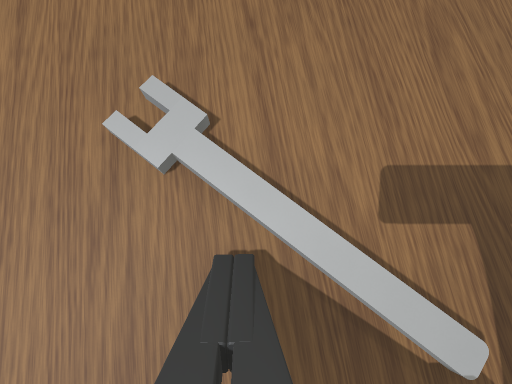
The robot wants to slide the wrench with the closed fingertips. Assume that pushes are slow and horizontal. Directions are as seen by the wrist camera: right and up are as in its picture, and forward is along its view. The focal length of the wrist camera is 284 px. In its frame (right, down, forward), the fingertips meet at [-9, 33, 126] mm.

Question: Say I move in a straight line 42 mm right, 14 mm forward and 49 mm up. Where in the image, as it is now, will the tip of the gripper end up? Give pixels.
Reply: [322, 159]

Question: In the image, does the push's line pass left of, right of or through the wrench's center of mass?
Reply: Right of it

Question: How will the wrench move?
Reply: It slides, and turns counterclockwise by about 30° (seen from above).
